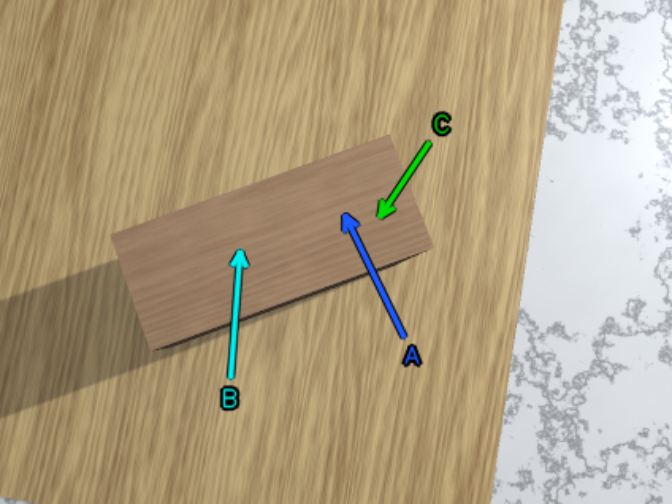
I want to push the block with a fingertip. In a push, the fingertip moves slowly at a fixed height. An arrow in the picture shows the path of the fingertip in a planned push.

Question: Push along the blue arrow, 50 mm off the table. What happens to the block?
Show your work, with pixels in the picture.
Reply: The push goes from (403, 336) to (345, 216).
In the picture, it goes mostly up.
The center of mass is at (268, 252).
The push's line passes right of the center of mass.
Pushing up, right of the center of mass, turns it counterclockwise.
Answer: It slides, and turns counterclockwise by about 25° (seen from above).
